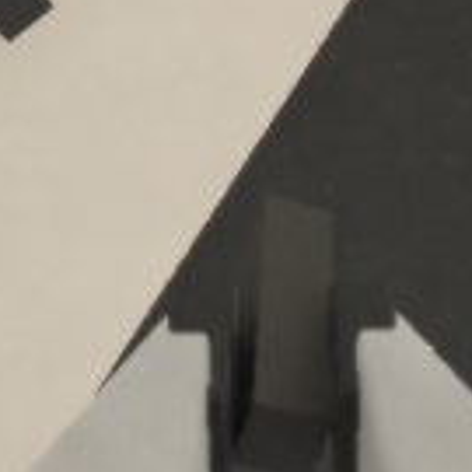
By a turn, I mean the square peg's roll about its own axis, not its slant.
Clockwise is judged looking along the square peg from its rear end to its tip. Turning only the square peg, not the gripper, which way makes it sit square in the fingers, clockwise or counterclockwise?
Counterclockwise
